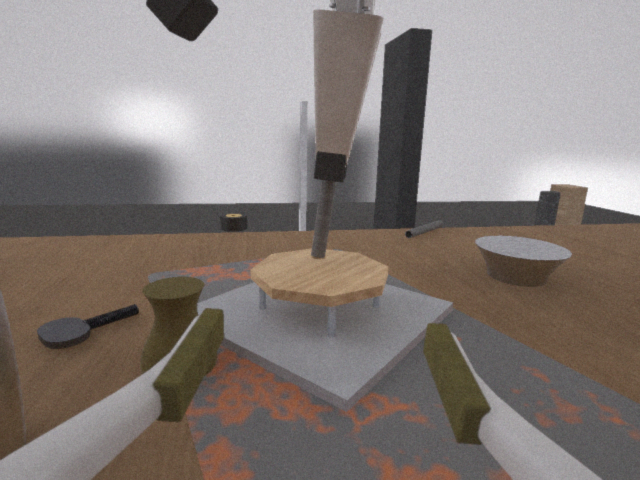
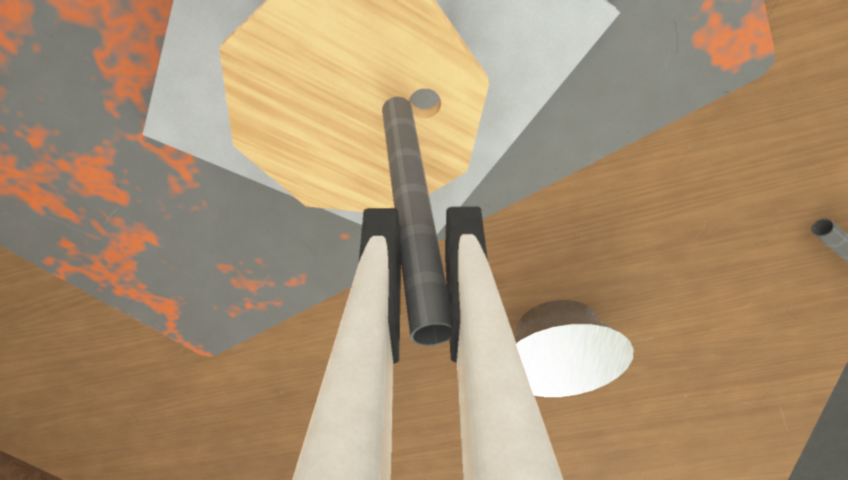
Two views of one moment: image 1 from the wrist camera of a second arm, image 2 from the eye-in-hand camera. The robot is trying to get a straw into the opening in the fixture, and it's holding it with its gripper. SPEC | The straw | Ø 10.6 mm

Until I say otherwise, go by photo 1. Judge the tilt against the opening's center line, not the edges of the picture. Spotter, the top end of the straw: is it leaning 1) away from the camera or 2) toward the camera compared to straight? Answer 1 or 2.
1

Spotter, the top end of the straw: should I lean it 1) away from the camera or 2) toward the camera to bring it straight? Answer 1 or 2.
2

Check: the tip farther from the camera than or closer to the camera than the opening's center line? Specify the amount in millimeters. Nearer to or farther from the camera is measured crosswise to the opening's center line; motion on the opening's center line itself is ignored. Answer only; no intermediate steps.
closer, 9.8 mm

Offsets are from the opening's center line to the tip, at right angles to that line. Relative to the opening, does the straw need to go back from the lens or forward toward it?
Back from the lens, 9.8 mm.
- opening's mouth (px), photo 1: [319, 256]
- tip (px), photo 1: [317, 256]
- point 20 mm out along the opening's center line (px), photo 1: [319, 231]
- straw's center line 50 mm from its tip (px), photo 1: [327, 188]
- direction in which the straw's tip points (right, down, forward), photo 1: [-0.14, 0.98, 0.16]
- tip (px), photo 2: [397, 109]
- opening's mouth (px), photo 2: [424, 103]
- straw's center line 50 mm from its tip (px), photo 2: [413, 212]
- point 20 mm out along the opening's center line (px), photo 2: [425, 133]
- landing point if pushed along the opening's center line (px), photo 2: [397, 104]
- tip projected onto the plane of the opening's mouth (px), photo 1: [317, 260]

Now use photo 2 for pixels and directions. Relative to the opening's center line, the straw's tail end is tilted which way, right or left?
right

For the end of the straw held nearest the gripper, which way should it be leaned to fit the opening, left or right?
left

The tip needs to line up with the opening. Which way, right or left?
right
